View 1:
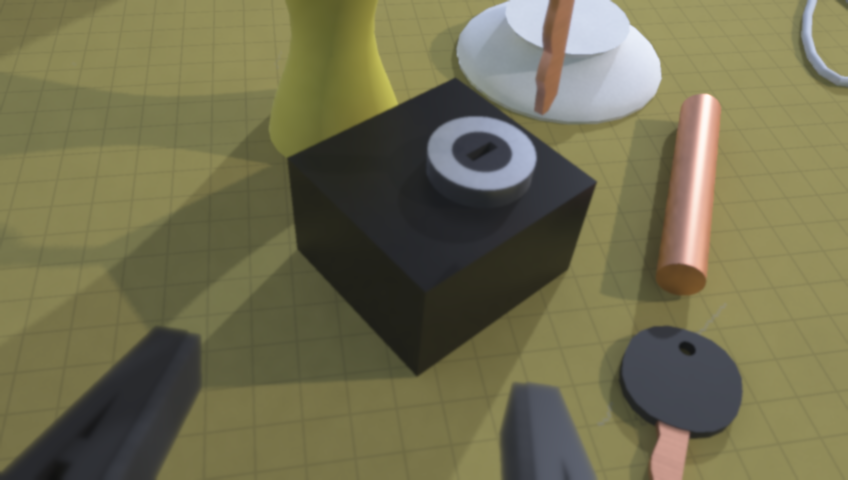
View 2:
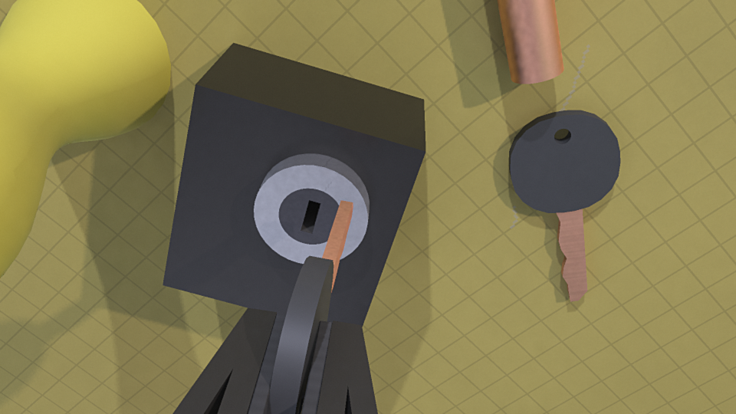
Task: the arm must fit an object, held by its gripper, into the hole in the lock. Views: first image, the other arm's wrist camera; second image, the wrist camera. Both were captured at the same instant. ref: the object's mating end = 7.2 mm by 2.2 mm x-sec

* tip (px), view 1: (541, 111)
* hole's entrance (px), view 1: (482, 151)
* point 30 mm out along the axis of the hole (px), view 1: (501, 30)
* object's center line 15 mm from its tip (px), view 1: (552, 47)
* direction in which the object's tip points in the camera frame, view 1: [-0.02, 0.69, 0.72]
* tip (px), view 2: (346, 210)
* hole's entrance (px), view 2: (310, 217)
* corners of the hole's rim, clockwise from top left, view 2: (309, 199), (320, 203), (312, 233), (300, 230)
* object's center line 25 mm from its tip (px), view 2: (323, 287)
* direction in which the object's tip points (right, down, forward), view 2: [0.12, -0.47, 0.88]
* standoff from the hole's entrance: 10.4 mm
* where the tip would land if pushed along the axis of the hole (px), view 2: (351, 185)
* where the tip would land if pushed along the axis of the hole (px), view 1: (532, 148)
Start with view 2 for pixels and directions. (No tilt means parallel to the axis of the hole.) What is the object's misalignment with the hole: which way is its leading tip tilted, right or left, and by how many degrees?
Right, 3.1 degrees
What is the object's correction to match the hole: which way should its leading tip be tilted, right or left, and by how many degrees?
Left, 3.1 degrees
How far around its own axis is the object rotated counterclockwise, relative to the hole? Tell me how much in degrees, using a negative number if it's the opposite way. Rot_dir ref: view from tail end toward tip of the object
+8.0
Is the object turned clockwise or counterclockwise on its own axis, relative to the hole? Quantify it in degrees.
8.0 degrees counterclockwise
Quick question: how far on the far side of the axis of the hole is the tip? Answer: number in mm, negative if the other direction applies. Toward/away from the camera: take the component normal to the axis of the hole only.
-9.2
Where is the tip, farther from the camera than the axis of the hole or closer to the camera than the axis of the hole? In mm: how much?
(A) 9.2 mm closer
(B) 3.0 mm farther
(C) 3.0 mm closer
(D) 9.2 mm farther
A
